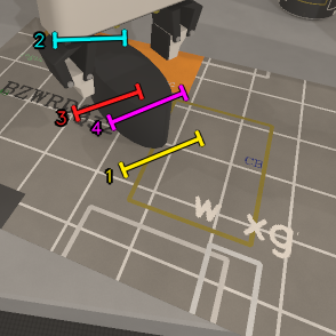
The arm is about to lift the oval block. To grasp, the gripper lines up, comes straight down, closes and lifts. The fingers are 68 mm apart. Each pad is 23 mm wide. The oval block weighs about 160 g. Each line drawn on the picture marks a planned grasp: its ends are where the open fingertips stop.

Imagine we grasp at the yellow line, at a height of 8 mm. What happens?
A finger catches its edge, and pushes it aside.
